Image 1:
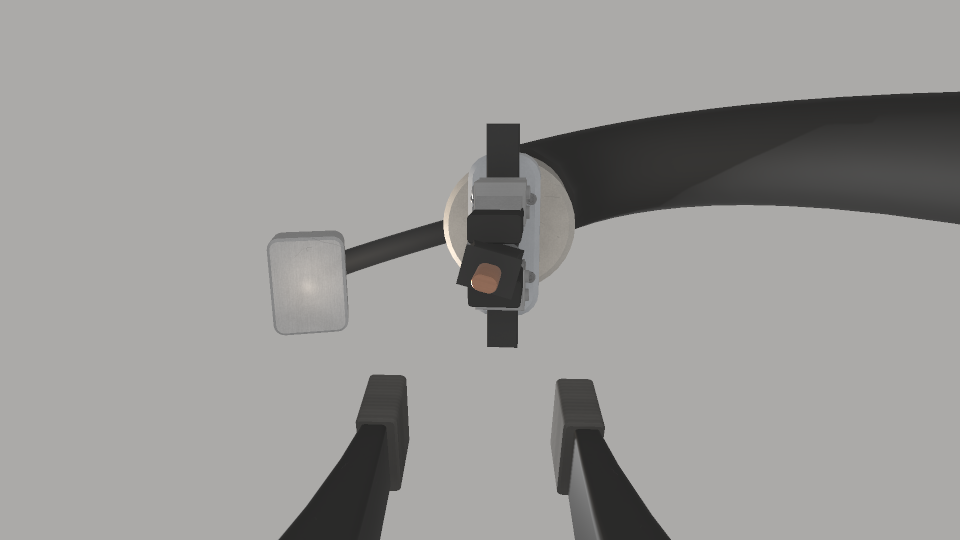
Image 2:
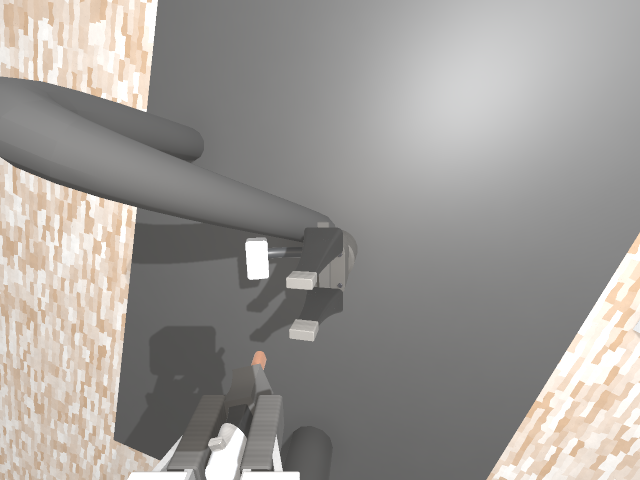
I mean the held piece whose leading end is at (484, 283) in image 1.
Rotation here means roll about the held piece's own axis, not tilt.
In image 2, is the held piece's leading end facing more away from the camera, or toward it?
away
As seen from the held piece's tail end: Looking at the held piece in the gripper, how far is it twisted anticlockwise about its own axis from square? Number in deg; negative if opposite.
15
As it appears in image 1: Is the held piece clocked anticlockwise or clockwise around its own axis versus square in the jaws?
clockwise
